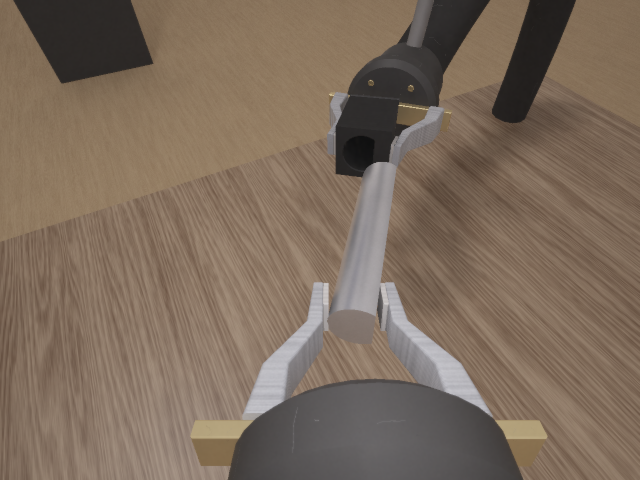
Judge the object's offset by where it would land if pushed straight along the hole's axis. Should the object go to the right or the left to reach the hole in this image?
The left
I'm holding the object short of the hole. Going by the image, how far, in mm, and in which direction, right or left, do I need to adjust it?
18.5 mm, left
